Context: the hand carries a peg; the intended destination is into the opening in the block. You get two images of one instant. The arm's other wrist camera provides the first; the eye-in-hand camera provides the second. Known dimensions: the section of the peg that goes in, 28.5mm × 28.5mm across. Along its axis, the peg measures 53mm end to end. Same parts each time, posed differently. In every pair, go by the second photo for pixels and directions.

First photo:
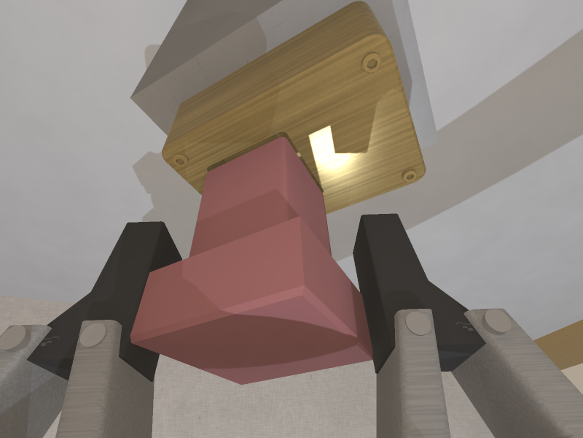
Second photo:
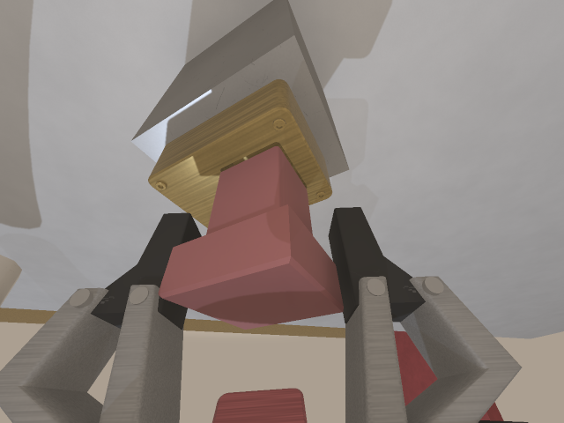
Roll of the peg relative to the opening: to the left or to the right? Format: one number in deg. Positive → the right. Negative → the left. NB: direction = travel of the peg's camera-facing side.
0

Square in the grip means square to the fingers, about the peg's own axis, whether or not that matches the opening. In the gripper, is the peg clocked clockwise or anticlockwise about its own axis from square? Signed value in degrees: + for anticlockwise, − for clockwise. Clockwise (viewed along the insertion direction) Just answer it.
27
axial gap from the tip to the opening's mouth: 2.3 mm

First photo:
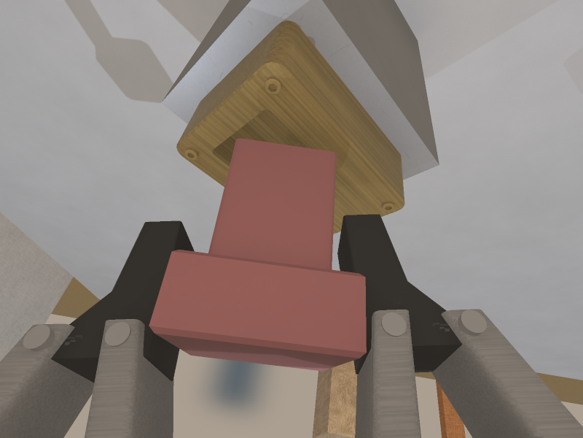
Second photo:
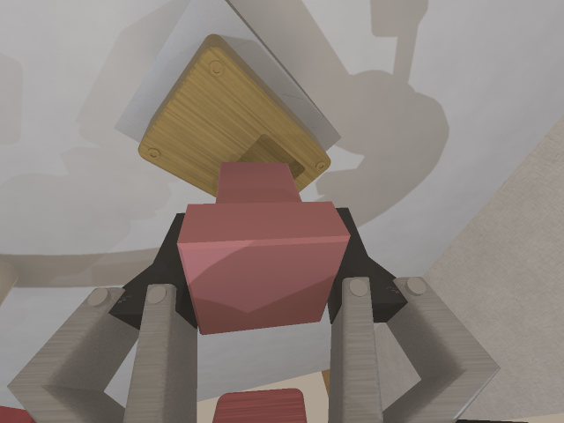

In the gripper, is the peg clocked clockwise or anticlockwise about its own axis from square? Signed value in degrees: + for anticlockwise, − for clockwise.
-6
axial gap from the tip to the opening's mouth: 9.2 mm

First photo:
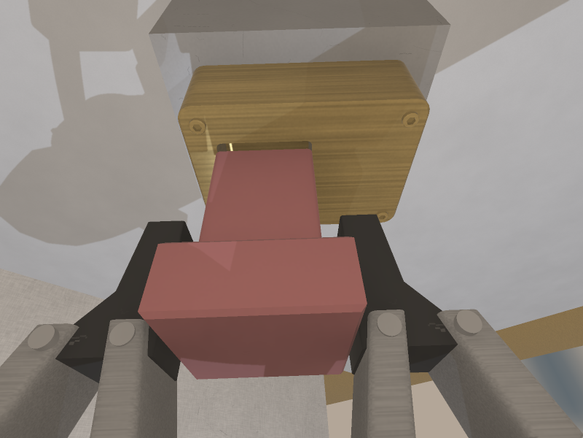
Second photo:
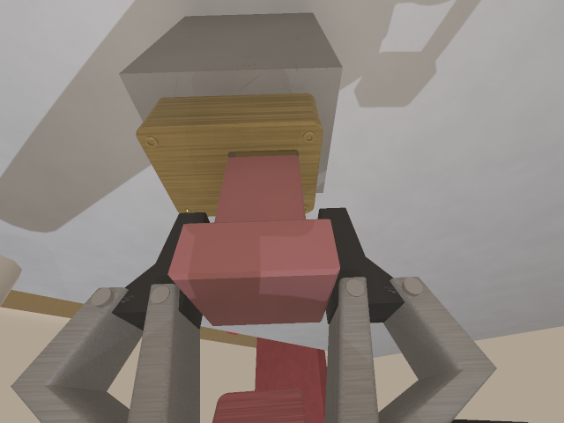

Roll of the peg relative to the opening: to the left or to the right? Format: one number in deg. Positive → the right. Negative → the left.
0

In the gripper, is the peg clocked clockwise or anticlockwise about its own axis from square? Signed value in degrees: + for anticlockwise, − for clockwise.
0
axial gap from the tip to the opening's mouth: 3.5 mm
